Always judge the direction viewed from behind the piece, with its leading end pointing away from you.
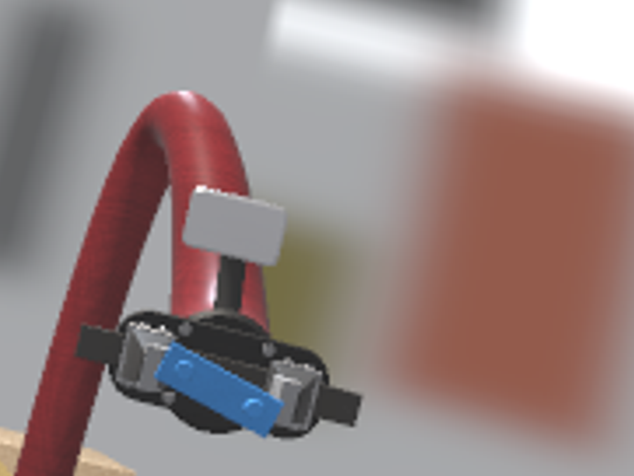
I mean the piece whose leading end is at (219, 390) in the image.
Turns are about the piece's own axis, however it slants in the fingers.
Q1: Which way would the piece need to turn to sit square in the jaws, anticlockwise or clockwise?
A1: Clockwise
